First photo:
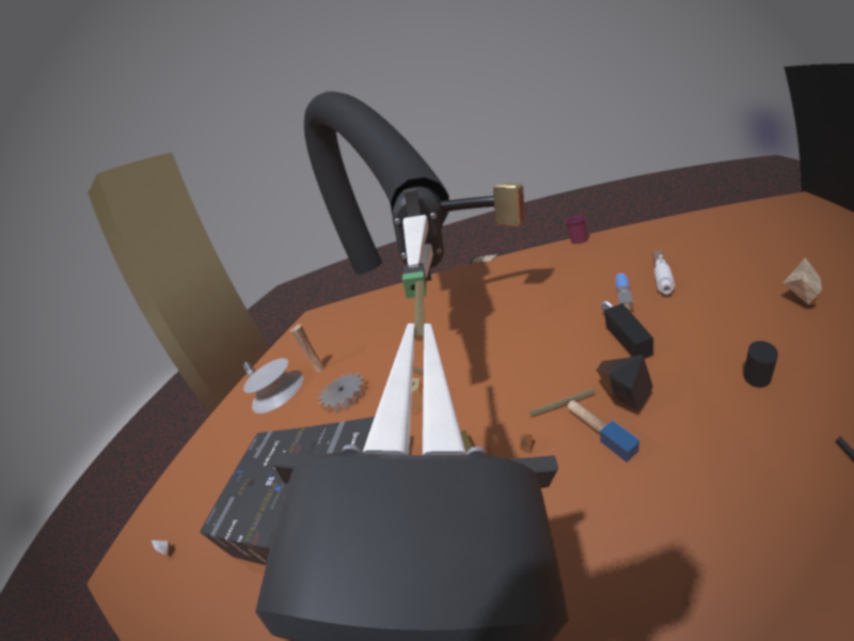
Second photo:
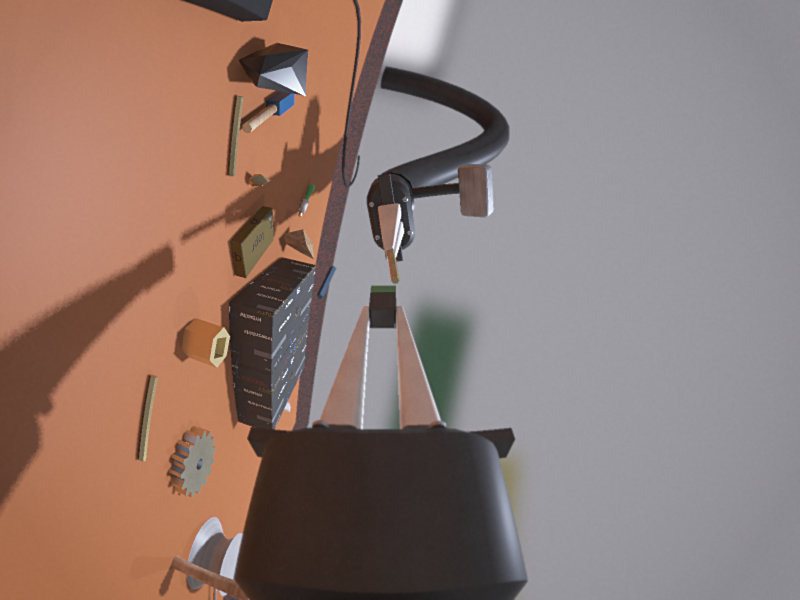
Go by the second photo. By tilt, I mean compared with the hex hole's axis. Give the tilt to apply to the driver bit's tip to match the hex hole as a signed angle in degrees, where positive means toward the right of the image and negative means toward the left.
-3.4°
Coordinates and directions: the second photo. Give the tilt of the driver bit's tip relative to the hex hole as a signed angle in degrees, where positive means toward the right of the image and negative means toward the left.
+3.4°
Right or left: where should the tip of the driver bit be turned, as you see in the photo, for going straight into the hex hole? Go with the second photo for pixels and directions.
left
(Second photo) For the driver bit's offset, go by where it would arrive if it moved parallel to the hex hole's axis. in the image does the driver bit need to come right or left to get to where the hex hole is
left
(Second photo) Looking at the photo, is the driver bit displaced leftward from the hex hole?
No
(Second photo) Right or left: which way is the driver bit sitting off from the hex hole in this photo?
right
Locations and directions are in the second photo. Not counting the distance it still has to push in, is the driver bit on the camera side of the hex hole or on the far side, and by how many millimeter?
On the camera side, 4.6 mm.
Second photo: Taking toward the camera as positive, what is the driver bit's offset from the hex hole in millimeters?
4.6 mm
